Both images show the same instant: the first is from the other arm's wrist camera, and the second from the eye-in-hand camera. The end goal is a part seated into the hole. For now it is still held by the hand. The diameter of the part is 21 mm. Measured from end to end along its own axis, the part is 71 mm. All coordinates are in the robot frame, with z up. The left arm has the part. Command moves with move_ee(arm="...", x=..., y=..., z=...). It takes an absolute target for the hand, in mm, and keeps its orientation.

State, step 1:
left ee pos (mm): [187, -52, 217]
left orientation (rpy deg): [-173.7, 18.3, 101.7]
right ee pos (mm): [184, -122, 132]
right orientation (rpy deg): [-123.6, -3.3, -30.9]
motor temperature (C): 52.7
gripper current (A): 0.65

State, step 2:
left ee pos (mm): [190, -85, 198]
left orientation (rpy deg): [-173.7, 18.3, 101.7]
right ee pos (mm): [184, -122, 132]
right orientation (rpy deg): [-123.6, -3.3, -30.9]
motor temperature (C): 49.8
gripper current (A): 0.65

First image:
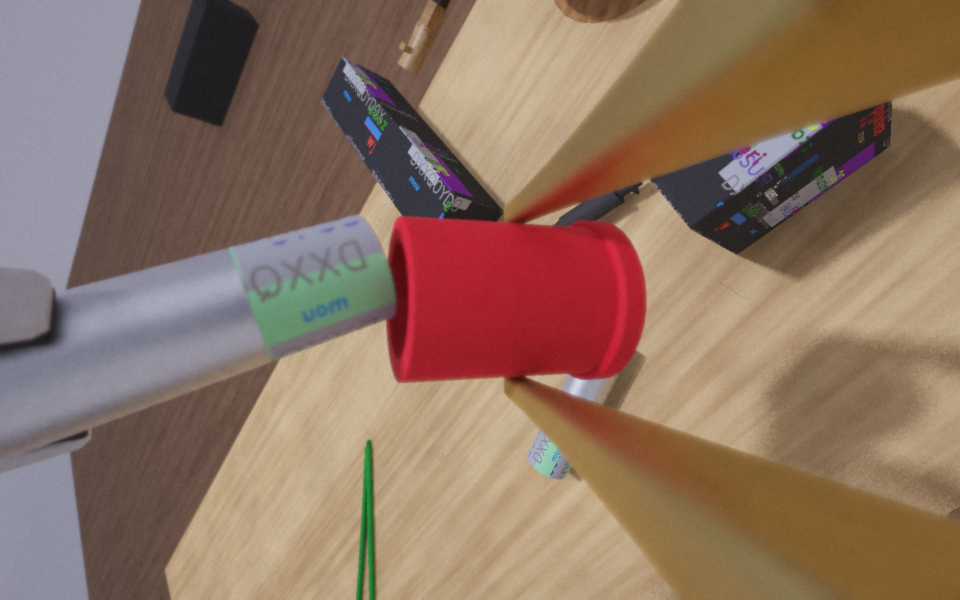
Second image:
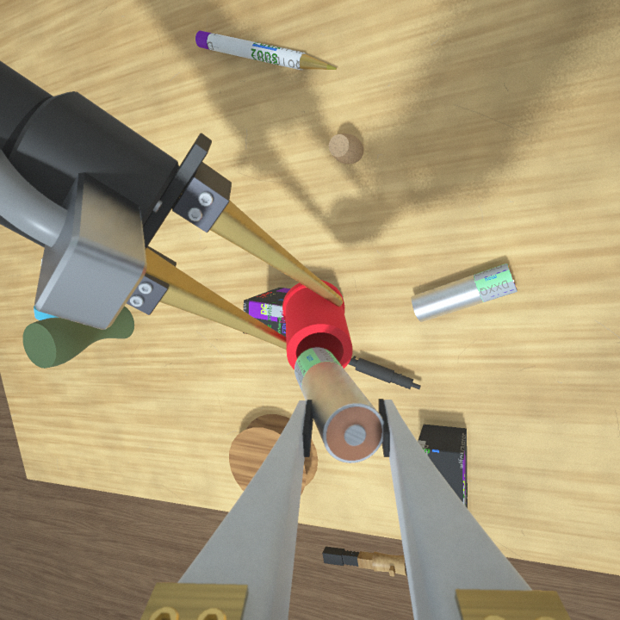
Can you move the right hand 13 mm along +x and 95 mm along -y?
move_ee(arm="right", x=197, y=-217, z=132)
